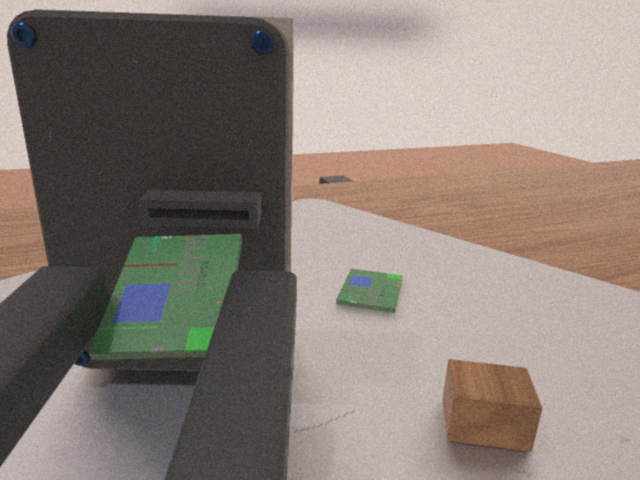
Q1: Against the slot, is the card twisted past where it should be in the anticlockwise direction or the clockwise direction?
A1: anticlockwise
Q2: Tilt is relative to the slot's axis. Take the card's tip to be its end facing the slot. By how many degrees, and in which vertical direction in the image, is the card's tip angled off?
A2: 20° up
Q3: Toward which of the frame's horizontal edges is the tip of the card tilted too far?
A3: Toward the top edge
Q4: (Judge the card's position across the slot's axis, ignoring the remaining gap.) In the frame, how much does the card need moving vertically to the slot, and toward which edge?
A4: 2.8 mm, toward the top edge
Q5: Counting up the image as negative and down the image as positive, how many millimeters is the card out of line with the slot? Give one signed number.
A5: +2.8 mm
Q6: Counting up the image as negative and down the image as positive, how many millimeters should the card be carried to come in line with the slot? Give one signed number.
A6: -2.8 mm
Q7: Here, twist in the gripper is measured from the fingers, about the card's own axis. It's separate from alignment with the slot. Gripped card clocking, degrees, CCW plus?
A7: +4°
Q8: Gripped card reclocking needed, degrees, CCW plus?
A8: -4°
